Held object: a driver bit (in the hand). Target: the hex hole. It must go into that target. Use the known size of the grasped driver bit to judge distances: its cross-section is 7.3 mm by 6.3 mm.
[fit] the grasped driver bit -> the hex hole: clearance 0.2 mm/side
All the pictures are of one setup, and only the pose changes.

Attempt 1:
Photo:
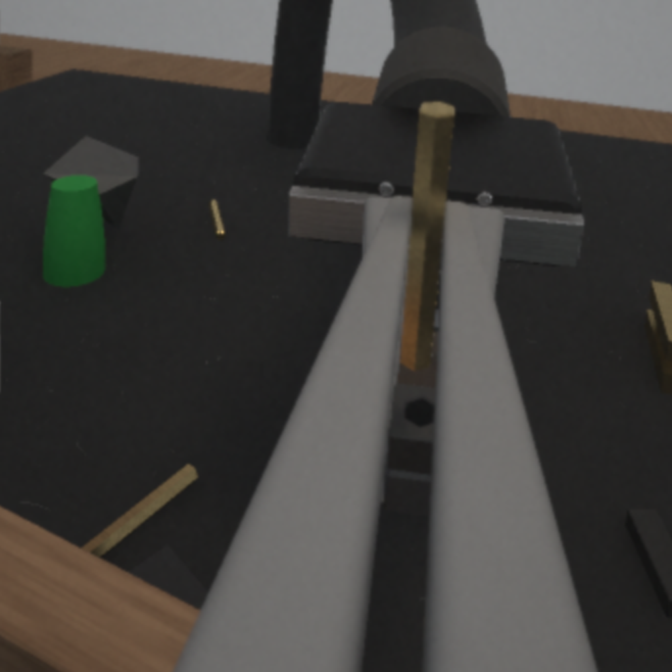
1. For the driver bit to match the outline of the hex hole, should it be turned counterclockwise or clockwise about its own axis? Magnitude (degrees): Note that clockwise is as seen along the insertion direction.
counterclockwise, 2.6°
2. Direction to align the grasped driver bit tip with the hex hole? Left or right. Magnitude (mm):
right, 2.0 mm
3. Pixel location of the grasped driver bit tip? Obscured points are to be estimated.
(415, 360)
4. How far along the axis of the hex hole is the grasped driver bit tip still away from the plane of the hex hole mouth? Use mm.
13.7 mm

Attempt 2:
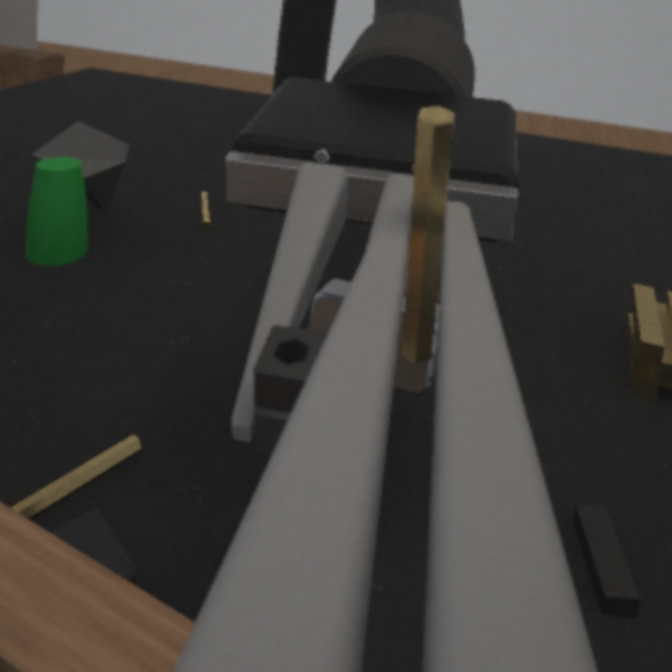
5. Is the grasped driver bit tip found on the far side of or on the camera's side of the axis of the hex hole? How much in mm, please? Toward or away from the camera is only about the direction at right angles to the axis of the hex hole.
camera's side, 0.3 mm
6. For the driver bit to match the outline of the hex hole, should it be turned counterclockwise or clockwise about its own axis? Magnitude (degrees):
counterclockwise, 1.0°
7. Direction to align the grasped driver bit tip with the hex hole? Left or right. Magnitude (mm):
left, 26.8 mm
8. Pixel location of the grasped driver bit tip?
(417, 352)
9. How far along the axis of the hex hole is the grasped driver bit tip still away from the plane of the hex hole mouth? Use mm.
1.1 mm

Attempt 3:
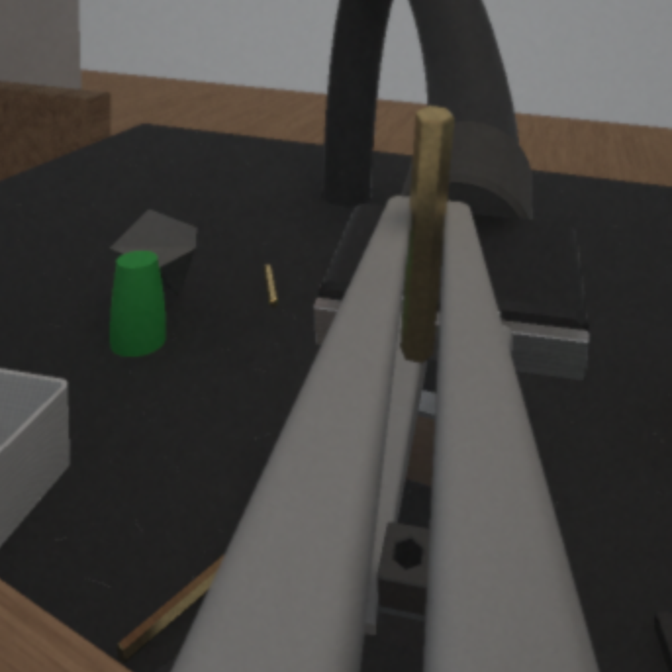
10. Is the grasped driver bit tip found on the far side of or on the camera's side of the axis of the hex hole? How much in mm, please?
camera's side, 0.2 mm
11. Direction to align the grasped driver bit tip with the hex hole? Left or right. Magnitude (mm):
left, 1.7 mm
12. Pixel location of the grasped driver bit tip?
(416, 352)
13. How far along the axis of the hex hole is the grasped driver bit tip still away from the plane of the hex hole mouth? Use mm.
60.1 mm
